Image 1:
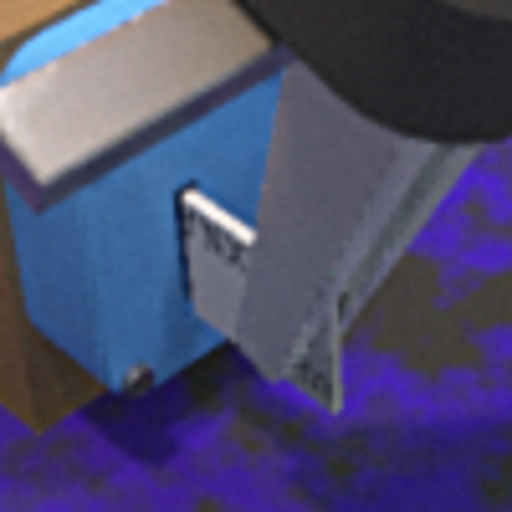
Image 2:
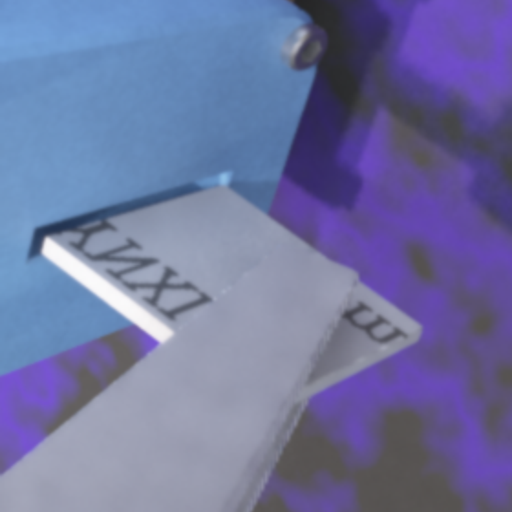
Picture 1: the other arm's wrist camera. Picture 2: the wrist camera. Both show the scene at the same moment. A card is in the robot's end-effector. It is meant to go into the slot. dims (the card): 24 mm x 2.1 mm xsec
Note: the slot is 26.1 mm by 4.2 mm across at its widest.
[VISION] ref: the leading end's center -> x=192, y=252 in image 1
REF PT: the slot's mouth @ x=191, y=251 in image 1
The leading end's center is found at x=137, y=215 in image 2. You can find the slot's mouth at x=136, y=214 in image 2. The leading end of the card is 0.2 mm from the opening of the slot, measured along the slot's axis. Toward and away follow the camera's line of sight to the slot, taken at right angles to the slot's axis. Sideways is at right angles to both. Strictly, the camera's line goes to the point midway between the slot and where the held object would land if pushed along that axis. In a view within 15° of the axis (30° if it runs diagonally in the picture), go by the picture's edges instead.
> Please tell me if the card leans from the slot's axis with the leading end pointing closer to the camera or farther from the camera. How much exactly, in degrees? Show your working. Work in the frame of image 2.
If it were straight, the card would be seen about 57° from end-on
It's seen about 57° from end-on
Its tail end leans 57 - 57 = 0°
Answer: 0 degrees
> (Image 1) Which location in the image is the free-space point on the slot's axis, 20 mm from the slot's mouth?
x=279, y=314
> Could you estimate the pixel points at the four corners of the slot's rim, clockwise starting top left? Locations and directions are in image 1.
x=174, y=193, x=195, y=180, x=208, y=305, x=188, y=319
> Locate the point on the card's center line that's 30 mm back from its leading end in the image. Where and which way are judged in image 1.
x=326, y=347
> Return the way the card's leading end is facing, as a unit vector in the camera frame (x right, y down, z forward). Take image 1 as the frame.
[-0.71, -0.42, 0.57]
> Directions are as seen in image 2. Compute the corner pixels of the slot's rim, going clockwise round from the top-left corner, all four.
x=37, y=229, x=230, y=173, x=221, y=201, x=28, y=261
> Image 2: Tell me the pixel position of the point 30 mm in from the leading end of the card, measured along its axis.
x=336, y=360
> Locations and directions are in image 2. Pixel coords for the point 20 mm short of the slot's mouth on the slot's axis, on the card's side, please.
x=267, y=310
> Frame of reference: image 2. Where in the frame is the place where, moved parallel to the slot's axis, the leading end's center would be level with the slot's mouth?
x=136, y=214
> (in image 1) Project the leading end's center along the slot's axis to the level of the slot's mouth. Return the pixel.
x=191, y=251
